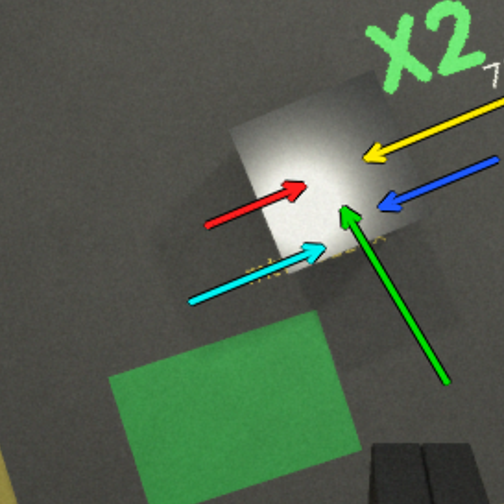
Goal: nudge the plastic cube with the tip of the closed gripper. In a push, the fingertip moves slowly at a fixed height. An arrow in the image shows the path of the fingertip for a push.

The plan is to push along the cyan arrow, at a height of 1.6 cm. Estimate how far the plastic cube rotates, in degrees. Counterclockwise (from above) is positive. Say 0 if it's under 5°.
31

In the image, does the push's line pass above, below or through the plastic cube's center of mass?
Below it

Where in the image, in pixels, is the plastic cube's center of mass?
(327, 175)

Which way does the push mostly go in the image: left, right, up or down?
right
